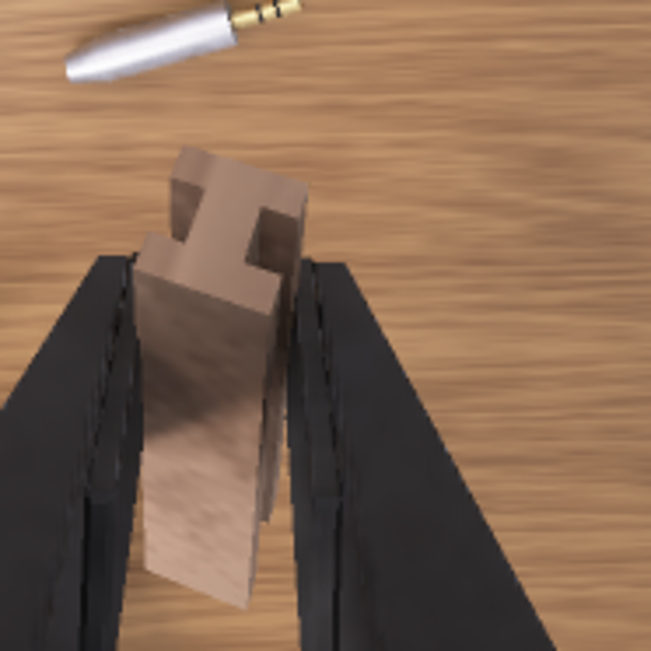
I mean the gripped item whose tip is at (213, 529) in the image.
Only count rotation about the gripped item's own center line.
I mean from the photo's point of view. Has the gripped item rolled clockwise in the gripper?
Yes

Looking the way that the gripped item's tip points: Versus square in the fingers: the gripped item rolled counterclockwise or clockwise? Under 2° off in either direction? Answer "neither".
Clockwise

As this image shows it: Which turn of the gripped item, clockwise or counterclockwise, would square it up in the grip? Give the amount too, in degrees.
17° counterclockwise

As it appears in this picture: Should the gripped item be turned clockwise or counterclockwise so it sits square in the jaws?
Counterclockwise
